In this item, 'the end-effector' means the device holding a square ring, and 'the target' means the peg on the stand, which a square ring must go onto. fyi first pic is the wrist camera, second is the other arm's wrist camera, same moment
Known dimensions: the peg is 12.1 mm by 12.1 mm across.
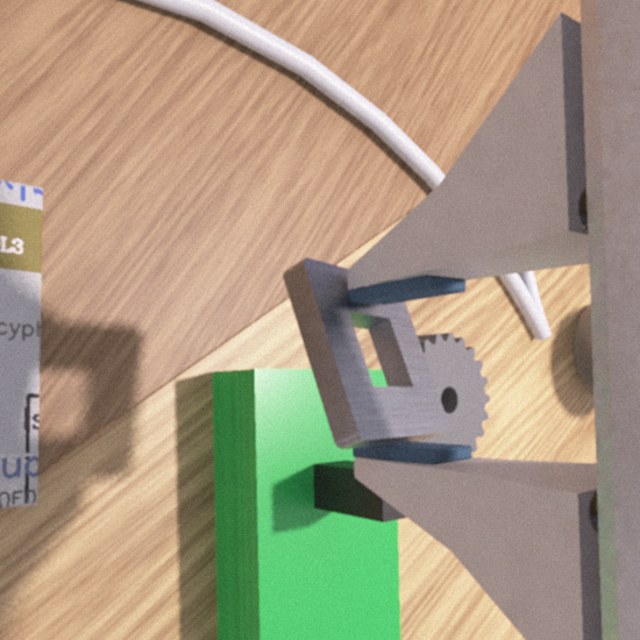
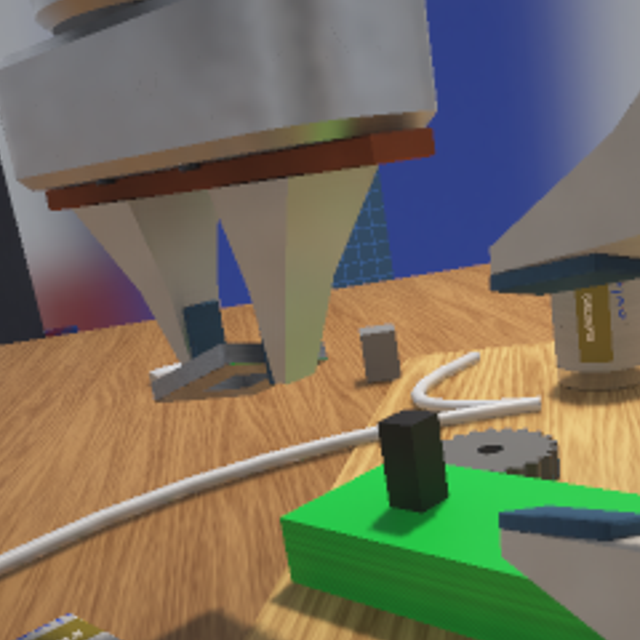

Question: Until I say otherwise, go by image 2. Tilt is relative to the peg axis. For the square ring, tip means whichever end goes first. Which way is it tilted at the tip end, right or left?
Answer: right

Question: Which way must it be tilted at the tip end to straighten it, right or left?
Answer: left

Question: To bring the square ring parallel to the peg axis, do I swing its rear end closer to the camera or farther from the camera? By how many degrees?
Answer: 24 degrees closer
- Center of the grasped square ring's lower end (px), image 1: (359, 361)
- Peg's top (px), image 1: (399, 494)
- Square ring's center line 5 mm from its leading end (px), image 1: (380, 351)
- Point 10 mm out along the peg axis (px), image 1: (432, 499)
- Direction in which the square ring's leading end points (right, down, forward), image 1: [-0.71, 0.37, 0.60]
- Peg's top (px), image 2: (407, 417)
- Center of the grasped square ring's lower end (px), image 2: (241, 381)
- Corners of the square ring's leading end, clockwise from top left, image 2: (152, 403), (225, 364), (330, 359), (254, 395)
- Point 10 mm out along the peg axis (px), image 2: (402, 382)
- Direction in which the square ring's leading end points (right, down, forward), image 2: [0.25, 0.96, -0.12]
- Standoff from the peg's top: 16.5 mm
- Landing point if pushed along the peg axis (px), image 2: (252, 439)
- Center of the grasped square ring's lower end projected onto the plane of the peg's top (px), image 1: (306, 364)

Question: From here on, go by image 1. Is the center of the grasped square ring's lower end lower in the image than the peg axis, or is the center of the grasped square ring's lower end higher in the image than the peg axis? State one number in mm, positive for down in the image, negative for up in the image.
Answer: -28.7

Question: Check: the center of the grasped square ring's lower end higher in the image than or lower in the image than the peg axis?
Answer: Higher

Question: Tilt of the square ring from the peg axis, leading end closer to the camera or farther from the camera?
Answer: Closer

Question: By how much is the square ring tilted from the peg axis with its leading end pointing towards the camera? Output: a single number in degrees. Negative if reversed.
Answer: 11
